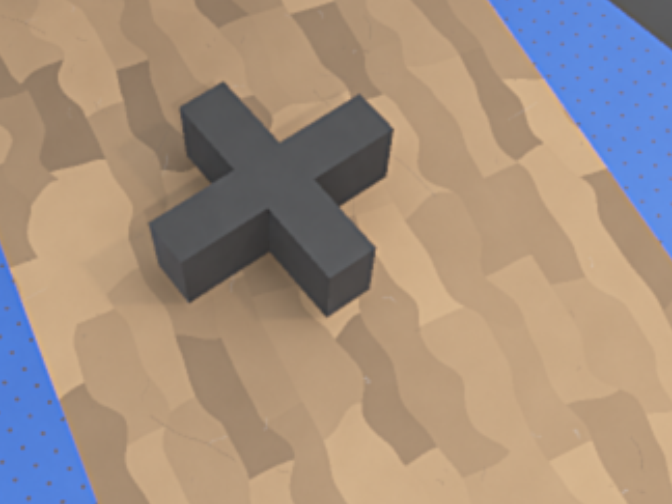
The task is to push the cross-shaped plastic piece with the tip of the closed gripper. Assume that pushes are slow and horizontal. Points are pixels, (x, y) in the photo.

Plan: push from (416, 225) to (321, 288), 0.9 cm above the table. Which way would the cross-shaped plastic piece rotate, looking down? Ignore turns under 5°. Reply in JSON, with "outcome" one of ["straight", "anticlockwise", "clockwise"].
{"outcome": "clockwise"}
